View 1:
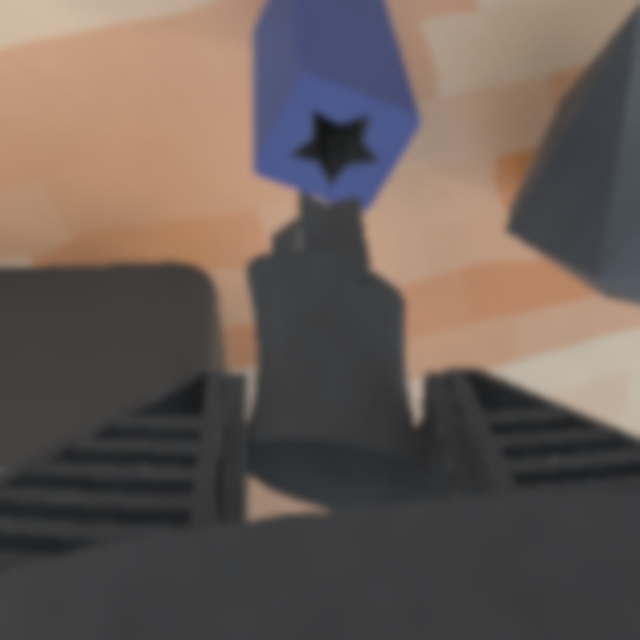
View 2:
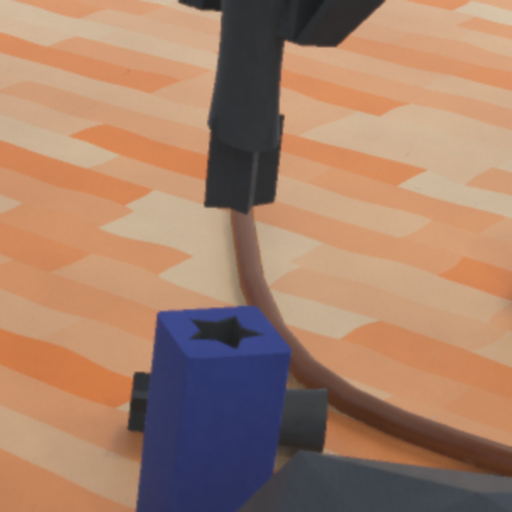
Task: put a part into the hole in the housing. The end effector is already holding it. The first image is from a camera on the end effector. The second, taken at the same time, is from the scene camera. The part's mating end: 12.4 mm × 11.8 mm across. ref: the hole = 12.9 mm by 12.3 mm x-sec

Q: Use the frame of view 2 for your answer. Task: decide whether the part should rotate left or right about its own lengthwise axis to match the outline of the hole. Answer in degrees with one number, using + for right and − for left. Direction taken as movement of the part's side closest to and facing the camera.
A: 1

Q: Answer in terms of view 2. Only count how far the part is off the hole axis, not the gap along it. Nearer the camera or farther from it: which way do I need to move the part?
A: Nearer the camera.
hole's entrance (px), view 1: (336, 146)
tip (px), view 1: (322, 224)
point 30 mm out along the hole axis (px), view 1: (355, 281)
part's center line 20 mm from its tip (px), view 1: (331, 338)
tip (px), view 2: (235, 201)
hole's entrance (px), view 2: (223, 331)
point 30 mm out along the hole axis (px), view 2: (244, 165)
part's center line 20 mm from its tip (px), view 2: (247, 85)
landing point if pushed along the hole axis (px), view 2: (220, 320)
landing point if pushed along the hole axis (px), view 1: (312, 131)
